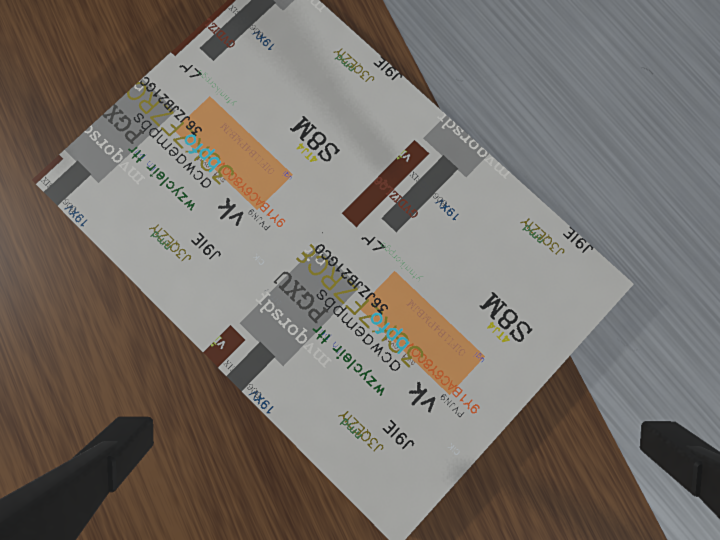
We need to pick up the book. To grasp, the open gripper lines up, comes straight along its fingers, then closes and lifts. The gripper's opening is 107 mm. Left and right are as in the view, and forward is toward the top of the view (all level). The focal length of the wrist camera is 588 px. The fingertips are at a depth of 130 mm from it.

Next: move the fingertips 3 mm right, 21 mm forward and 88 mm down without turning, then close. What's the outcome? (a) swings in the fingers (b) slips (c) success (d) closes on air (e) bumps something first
e
